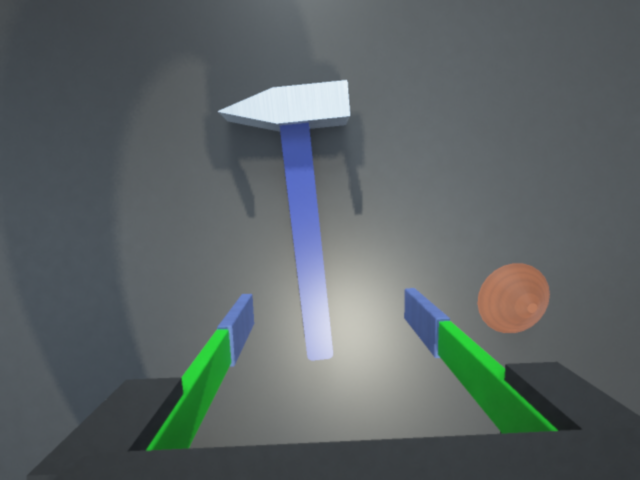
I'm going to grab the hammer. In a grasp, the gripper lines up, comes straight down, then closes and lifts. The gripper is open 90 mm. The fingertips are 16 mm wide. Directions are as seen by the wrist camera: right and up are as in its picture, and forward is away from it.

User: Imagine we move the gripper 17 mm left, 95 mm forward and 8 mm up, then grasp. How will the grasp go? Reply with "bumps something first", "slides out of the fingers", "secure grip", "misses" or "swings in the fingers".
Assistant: swings in the fingers

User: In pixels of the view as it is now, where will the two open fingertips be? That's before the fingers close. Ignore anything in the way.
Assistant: [260, 274] and [355, 271]

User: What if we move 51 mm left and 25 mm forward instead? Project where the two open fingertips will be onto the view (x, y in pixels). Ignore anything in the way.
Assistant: [187, 299] and [318, 295]

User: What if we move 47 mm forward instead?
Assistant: [268, 293] and [385, 289]

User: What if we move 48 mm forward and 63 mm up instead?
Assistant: [268, 210] and [385, 207]

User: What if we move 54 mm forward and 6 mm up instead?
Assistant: [270, 284] and [383, 280]

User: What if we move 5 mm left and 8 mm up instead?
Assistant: [244, 295] and [395, 289]

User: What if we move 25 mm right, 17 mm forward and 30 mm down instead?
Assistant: [298, 347] and [434, 342]

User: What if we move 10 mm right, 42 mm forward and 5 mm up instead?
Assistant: [280, 288] and [400, 284]

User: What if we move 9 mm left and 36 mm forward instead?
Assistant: [252, 296] and [375, 292]
